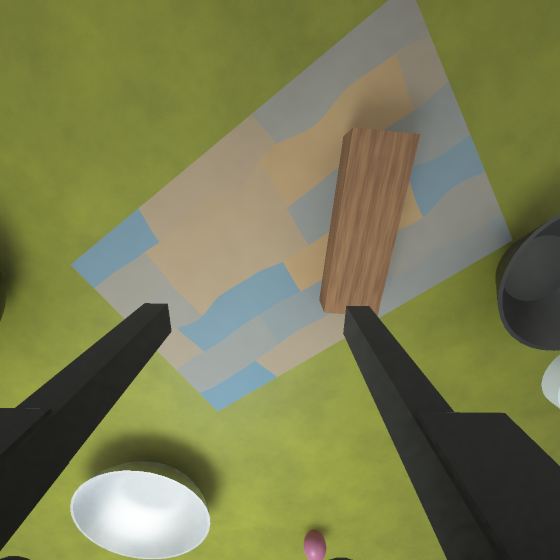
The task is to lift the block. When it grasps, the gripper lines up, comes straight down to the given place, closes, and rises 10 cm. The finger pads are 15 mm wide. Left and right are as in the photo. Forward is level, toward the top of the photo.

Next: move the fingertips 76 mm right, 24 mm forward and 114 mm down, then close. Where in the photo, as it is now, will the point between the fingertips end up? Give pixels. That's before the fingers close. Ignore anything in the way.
(351, 234)

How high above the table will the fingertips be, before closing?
2 mm

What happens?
It's held firmly, and lifts cleanly.
